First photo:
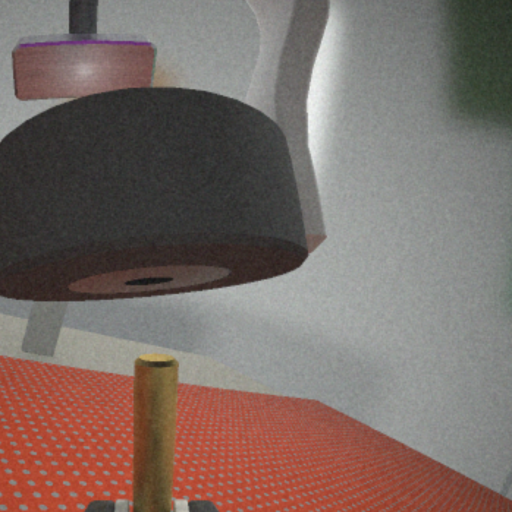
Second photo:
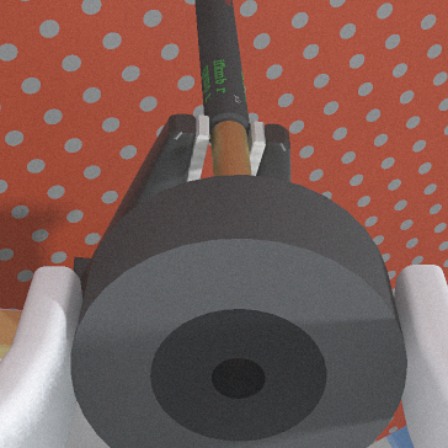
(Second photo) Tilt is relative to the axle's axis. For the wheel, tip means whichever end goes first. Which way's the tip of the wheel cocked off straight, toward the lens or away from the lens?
Away

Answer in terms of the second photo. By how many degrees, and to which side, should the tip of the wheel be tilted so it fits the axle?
3.2° to the left

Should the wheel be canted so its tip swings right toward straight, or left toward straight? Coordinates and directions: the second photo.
Left

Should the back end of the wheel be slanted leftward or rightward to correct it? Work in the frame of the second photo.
It should be slanted rightward.

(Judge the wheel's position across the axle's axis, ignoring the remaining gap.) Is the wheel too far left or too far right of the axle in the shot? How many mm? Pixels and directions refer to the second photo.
Left, 1.3 mm

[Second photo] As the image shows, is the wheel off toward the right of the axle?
No
